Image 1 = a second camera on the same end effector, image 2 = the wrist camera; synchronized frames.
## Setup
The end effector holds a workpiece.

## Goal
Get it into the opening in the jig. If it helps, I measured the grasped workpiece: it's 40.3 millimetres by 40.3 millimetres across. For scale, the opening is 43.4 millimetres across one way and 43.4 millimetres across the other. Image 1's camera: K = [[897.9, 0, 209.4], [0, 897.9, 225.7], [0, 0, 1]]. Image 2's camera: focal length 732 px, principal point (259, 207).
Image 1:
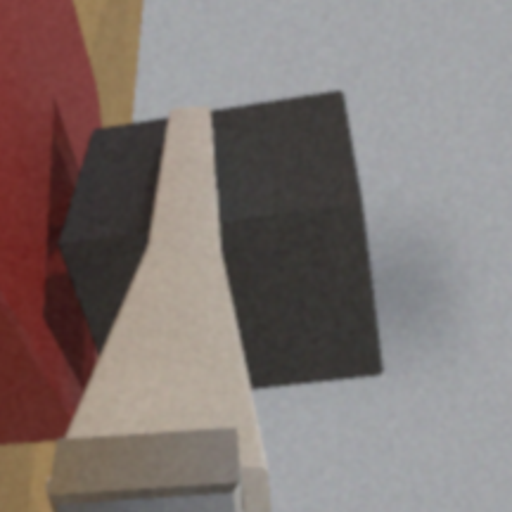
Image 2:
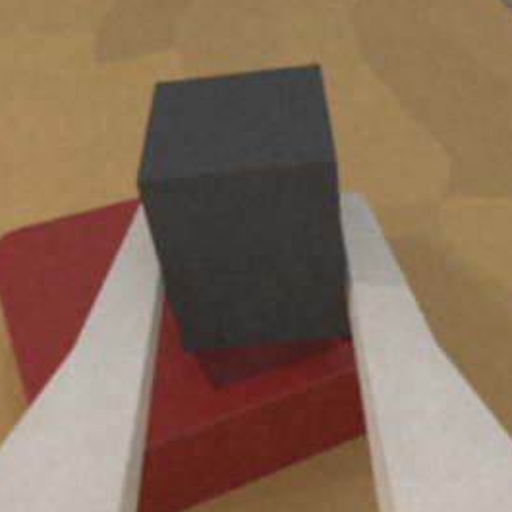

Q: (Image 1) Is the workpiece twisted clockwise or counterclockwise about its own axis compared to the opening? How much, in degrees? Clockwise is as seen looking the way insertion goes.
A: Clockwise, 25°

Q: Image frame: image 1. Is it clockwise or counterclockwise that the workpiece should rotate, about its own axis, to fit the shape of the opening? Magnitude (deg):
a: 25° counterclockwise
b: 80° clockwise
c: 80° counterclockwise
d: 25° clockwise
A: a

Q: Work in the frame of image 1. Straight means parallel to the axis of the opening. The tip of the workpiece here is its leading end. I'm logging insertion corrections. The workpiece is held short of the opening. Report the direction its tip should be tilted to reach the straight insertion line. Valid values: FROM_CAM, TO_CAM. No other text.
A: TO_CAM

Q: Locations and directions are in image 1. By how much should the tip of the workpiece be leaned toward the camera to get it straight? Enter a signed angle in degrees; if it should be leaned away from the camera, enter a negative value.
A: 6°

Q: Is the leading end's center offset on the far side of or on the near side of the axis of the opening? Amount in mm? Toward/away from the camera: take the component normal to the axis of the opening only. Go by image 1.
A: Near side, 0.6 mm

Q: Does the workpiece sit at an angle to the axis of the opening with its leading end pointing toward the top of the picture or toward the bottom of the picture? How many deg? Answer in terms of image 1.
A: Down, 3°

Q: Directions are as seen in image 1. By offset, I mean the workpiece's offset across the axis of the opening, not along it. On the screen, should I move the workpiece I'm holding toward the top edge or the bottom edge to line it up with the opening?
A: top
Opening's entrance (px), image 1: (74, 259)
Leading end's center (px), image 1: (102, 263)
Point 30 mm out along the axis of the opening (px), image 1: (220, 249)
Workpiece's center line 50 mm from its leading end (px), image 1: (348, 230)
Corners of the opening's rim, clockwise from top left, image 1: (55, 110), (95, 222), (91, 397), (45, 312)
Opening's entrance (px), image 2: (261, 300)
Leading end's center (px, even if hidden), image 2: (263, 287)
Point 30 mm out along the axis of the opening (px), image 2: (261, 209)
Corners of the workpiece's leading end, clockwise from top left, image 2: (194, 245), (330, 231), (346, 336), (186, 351)
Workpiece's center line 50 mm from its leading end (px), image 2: (237, 126)
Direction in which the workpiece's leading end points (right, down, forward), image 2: [0.12, 0.78, 0.62]
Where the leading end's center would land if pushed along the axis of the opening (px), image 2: (264, 303)
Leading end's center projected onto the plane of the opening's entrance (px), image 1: (74, 265)
